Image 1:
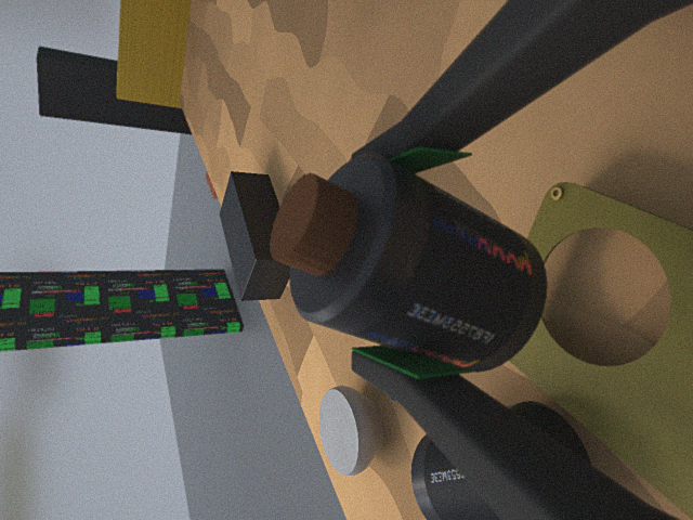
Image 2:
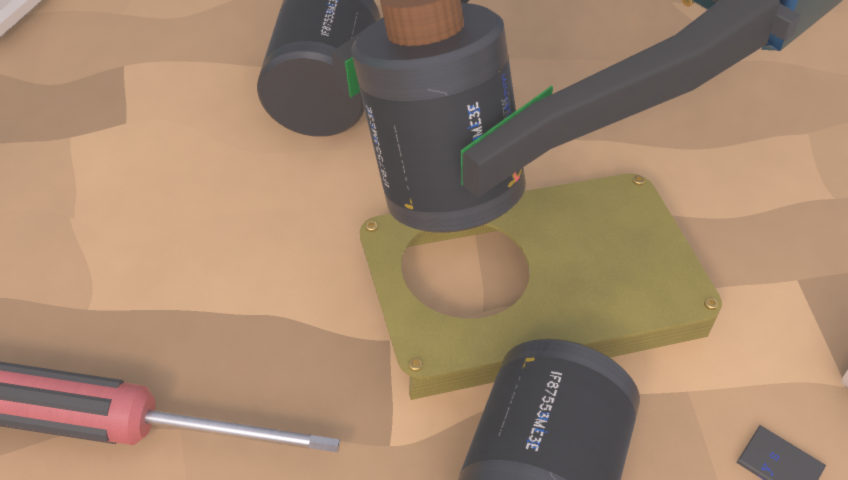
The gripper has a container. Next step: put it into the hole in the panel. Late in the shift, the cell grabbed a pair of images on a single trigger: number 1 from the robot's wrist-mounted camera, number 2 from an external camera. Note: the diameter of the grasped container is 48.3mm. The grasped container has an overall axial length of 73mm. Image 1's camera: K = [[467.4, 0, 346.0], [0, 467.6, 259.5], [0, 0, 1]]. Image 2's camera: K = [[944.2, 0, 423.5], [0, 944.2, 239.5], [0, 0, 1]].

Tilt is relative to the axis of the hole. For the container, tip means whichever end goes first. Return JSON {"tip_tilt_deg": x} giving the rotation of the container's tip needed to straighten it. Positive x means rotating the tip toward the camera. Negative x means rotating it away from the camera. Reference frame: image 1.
{"tip_tilt_deg": 3}
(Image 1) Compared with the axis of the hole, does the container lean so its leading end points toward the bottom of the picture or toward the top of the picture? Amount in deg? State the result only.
Down, 20 degrees
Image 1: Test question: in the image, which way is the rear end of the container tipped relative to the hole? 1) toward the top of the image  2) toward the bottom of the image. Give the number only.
1
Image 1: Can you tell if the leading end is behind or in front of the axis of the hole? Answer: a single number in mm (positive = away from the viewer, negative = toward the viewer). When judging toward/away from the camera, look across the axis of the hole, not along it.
9.2
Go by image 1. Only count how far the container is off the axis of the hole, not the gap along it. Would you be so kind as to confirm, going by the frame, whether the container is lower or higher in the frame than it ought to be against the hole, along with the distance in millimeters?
Higher, 1.1 mm
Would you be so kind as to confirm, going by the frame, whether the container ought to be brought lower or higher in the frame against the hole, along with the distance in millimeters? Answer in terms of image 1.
Lower, 1.1 mm
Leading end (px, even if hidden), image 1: (485, 300)
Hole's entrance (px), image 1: (594, 296)
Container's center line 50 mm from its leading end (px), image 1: (364, 247)
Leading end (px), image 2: (456, 196)
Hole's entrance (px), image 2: (465, 266)
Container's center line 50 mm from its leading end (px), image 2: (432, 63)
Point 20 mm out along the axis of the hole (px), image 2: (469, 232)
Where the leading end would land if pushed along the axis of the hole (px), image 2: (448, 278)
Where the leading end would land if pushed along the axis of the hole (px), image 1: (571, 294)
